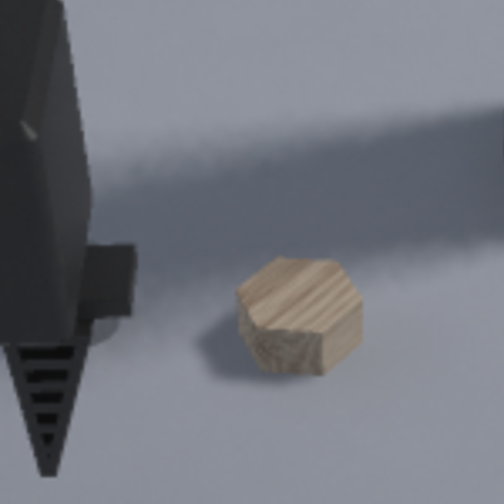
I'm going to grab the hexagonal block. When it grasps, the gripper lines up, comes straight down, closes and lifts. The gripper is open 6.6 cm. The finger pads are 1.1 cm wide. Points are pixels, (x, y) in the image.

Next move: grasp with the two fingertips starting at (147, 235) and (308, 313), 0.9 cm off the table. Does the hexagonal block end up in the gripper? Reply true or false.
false
